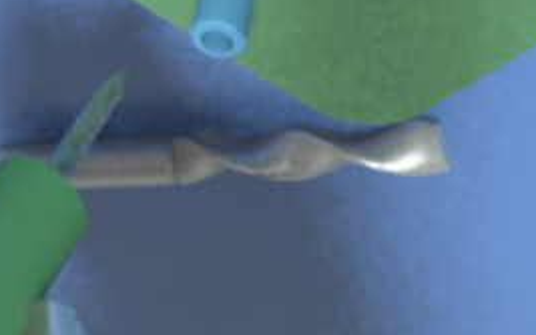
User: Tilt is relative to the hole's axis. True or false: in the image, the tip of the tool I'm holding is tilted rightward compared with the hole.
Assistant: True
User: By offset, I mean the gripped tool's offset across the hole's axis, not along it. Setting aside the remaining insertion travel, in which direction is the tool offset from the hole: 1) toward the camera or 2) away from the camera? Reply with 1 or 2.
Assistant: 2
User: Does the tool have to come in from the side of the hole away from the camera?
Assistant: Yes
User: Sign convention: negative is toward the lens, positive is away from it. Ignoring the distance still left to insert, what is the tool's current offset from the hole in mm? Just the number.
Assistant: 5.6
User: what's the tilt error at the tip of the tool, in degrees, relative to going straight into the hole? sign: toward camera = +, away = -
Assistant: -13°
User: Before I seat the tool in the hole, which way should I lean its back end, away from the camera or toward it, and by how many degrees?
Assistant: Away from the camera, by 13 degrees.
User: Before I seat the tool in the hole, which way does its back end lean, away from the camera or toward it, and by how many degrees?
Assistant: Toward the camera, by 13 degrees.
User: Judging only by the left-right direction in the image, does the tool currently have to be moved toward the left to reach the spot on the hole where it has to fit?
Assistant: No
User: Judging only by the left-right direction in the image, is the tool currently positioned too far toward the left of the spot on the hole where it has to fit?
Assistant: Yes
